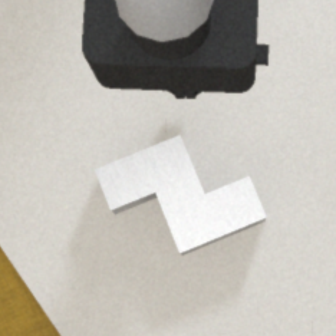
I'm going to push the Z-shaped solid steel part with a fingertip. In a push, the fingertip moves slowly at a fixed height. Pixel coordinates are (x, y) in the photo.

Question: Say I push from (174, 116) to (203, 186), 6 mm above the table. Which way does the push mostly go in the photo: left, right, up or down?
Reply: down

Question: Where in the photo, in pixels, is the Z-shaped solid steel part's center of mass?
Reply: (181, 195)

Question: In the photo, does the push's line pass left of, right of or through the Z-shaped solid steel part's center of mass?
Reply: Right of it

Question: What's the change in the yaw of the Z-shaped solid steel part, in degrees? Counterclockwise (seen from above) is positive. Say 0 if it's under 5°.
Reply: -26
